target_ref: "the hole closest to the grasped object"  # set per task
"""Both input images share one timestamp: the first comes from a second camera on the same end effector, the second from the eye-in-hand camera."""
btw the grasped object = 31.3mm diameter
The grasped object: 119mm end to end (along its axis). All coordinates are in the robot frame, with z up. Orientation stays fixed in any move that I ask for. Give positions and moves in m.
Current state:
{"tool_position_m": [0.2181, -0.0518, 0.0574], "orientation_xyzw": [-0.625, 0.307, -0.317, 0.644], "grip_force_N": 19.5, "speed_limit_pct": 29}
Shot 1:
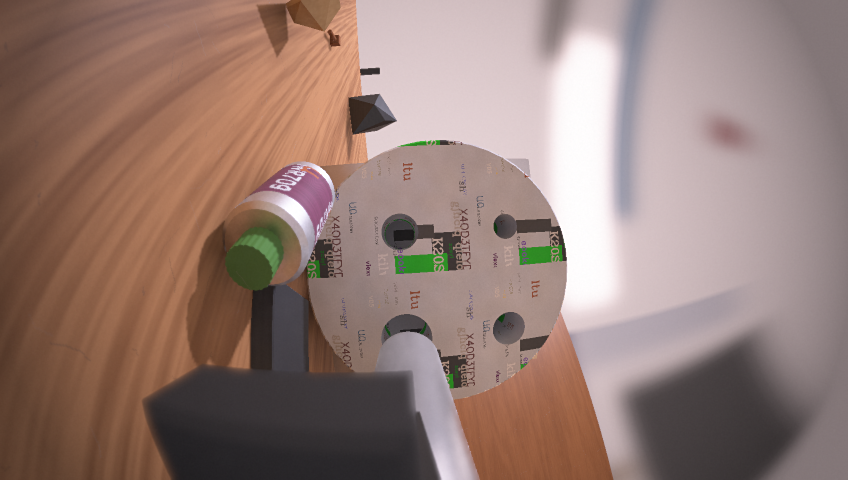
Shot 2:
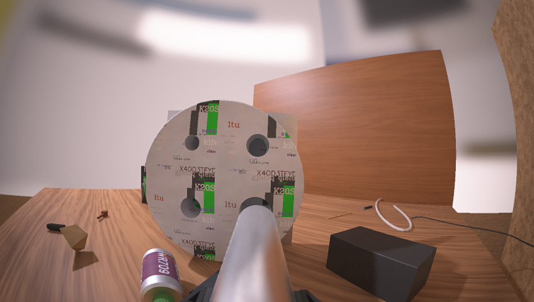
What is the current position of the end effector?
[0.2181, -0.0518, 0.0574]
